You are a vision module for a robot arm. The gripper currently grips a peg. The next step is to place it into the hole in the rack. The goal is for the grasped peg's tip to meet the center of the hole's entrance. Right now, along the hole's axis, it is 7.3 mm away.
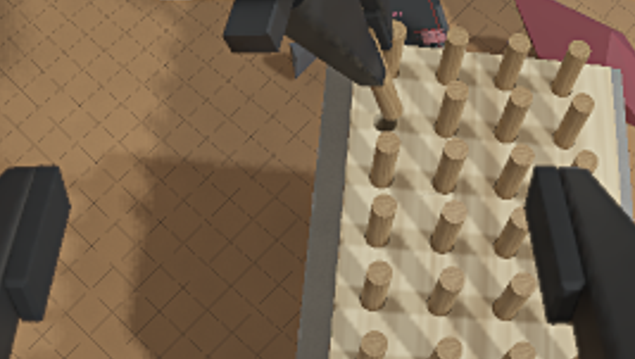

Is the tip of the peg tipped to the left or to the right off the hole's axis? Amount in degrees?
19° right
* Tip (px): (392, 110)
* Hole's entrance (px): (384, 122)
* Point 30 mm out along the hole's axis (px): (395, 65)
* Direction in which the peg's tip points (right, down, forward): [0.28, 0.54, 0.79]
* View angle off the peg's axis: 37°
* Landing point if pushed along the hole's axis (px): (389, 123)
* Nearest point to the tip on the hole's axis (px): (387, 109)
